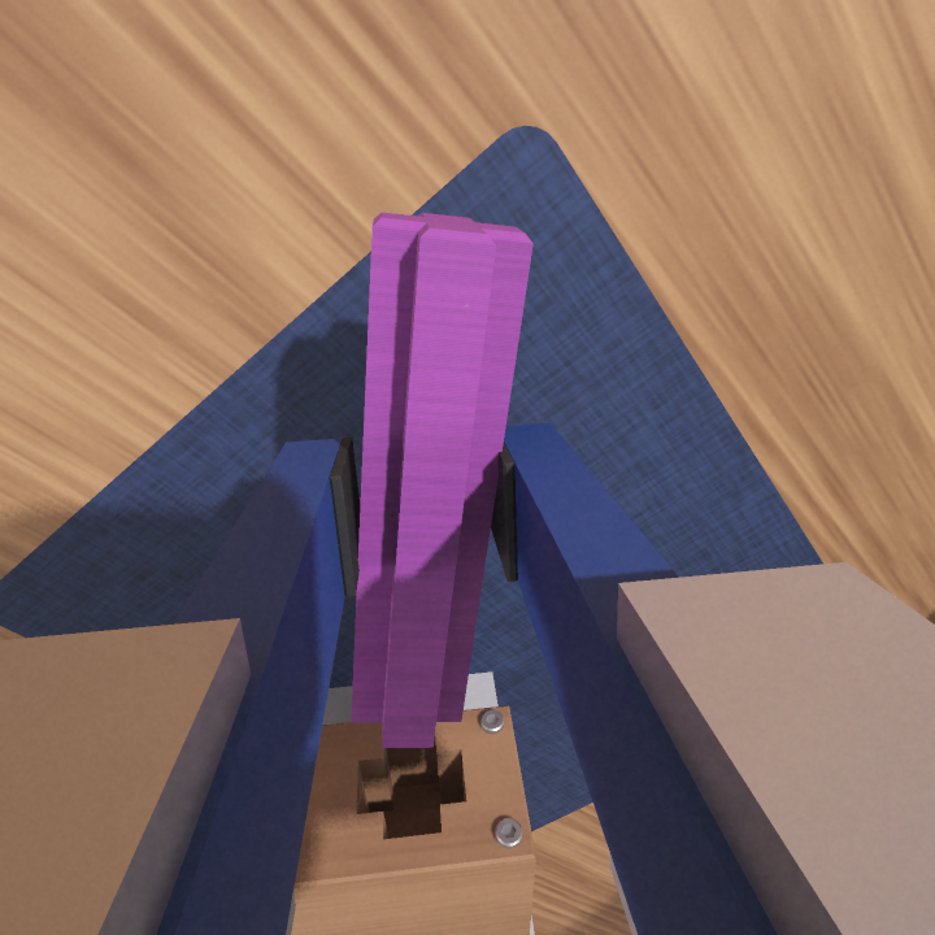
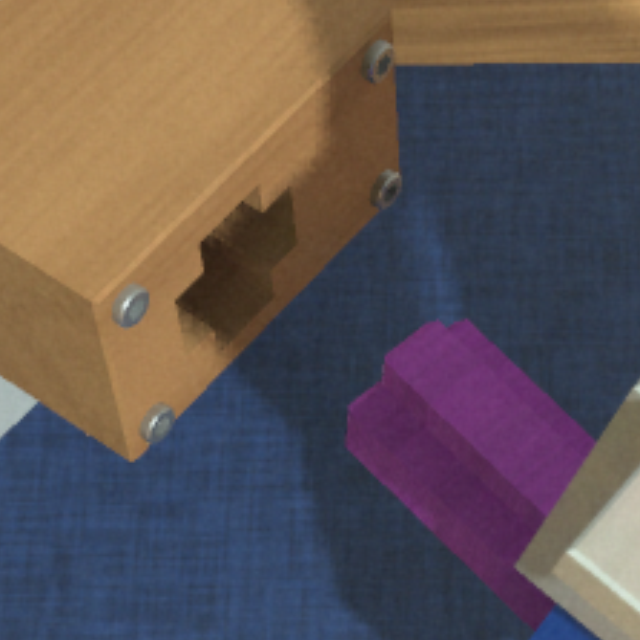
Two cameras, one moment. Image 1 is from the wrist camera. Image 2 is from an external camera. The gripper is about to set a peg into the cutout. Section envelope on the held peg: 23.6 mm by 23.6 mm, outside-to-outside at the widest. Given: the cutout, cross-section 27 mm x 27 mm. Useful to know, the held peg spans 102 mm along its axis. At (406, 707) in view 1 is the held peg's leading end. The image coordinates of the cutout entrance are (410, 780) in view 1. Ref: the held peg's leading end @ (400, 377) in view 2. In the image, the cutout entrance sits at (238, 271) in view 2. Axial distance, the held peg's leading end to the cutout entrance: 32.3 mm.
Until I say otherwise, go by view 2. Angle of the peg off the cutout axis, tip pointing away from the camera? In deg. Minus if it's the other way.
-3
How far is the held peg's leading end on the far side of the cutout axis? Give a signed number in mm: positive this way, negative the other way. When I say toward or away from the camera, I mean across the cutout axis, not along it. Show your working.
View 2: tip at (400, 377), cutout at (238, 271)
View 1: tip at (406, 707), cutout at (410, 780)
Let g be the gap along the axis, d the offset away from view 2's camera, and s the offset downward in view 2
s ≈ 0.7 mm
In view 2 it looks 28.1 mm out along the axis: 0.89 g + 0.46 d = 28.1
In view 1 it looks 14.7 mm out along the axis: 0.49 g + 0.81 d + 0.34 s = 14.7
Solving: g = 32.5 mm, d = -1.8 mm
Answer: -1.8
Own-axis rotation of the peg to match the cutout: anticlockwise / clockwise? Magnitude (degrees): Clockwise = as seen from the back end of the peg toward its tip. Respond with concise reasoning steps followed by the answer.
Across its tip, its midline runs from (347, 419) to (451, 336)
Matched to the cutout, that would run from (347, 419) to (451, 336)
So it's rolled about 0°
Answer: 0 degrees
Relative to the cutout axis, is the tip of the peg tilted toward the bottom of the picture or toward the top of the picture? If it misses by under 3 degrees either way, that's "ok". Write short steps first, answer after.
Tip at (400, 377)
20 mm back along its center line: (494, 468)
If it were straight, that would be at (509, 444)
The difference has a component of 27.6 px toward the bottom of the picture
At about 6.92 px/mm, that's 27.6 / 6.92 = 4.0 mm
Its back end leans asin(4.0 / 20) = 12° that way, so its tip points toward the top of the picture
Answer: up
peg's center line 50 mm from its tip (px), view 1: (424, 514)
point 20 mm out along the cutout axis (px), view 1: (404, 735)
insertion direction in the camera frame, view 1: [0.02, 0.81, 0.58]
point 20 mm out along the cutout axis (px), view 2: (341, 335)
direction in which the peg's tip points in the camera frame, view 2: [-0.69, -0.69, 0.21]
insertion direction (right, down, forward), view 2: [-0.80, -0.53, 0.29]
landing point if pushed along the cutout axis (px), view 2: (232, 273)
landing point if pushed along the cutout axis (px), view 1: (416, 783)
